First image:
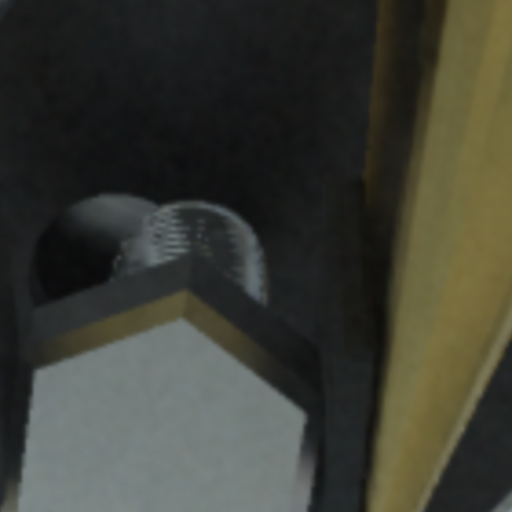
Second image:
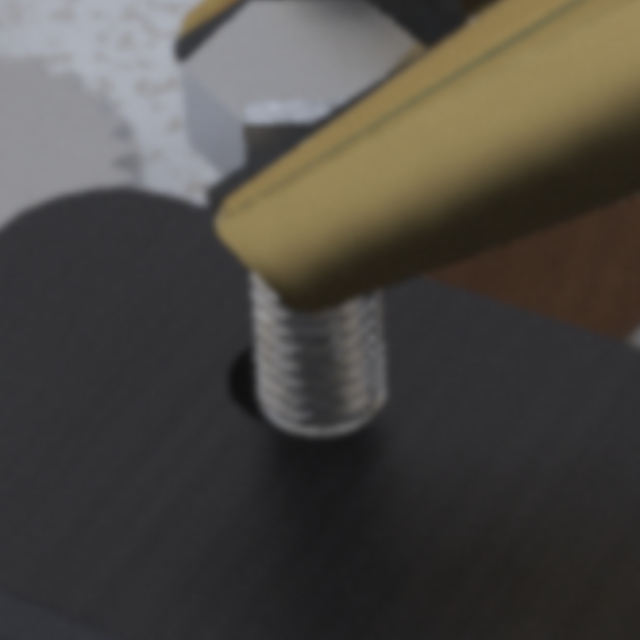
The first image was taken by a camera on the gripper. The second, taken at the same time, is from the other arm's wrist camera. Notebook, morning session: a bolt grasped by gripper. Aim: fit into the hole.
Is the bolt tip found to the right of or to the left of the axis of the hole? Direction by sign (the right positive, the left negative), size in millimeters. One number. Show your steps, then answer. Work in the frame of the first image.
Leading end at [192, 272], hole at [115, 280]
Gap along the axis ≈ 2.1 mm
Pushed straight in, it lands at [192, 262]
Its miss has a component of 76.3 px to the right
Scale that way ≈ 15.24 px/mm
Offset = 76.3 / 15.24 = 5.0 mm
Answer: 5.0

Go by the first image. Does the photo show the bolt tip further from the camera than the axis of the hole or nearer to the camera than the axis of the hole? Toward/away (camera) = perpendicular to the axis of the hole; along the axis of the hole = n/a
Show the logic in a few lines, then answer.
The first image: leading end at [192, 272], hole at [115, 280]
The second image: leading end at [321, 399], hole at [297, 378]
Let g be the gap along the axis, d the offset away from the first image's camera, and s the offset to the right in the first image
s ≈ 5.0 mm
In the first image it looks -1.1 mm out along the axis: 0.3 g + 0.95 d - 0.06 s = -1.1
In the second image it looks -1.7 mm out along the axis: 0.74 g - 0.05 d - 0.67 s = -1.7
Solving: g = 2.1 mm, d = -1.5 mm
Answer: nearer

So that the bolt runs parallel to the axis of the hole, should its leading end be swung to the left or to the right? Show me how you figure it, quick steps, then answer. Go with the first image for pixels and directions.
Leading end at [192, 272]
30 mm back along its center line: [162, 446]
If it were straight, that would be at [193, 446]
The difference has a component of 30.8 px to the left
At about 19.47 px/mm, that's 30.8 / 19.47 = 1.6 mm
Its back end leans asin(1.6 / 30) = 3° that way, so its leading end points to the right
Answer: left
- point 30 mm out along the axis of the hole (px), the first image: [96, 452]
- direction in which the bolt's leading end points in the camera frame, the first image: [0.05, -0.39, 0.92]
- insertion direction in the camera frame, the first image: [0.00, -0.39, 0.92]
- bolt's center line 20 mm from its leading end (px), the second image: [312, 192]
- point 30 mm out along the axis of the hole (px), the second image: [283, 75]
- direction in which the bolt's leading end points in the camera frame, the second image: [0.07, 0.76, 0.64]
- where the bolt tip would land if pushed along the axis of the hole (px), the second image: [322, 419]

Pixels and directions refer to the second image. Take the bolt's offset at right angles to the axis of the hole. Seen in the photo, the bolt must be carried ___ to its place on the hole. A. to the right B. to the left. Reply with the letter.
B
